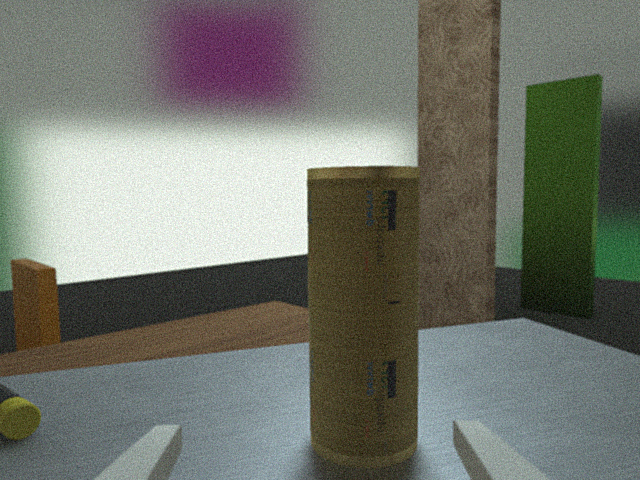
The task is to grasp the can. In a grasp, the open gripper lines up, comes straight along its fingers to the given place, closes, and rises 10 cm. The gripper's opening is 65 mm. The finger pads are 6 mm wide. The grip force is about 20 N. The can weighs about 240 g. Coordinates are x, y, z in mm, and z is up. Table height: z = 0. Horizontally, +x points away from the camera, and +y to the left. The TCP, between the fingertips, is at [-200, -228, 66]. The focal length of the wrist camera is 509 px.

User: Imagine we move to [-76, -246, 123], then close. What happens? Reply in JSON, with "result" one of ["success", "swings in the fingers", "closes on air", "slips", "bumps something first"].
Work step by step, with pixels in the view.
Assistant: Open fingertips: [285, 193] and [423, 192]
Their height above the table: 123 mm
Way in: clear.
The fingers overlap it by 24 mm from their tips.
Width at the pads: 51 mm
Once gripped, the pads press on it about 5° from head-on.
Weight: about 240 g
Center of mass: [363, 307]
The pads can hold that.
Answer: {"result": "success"}
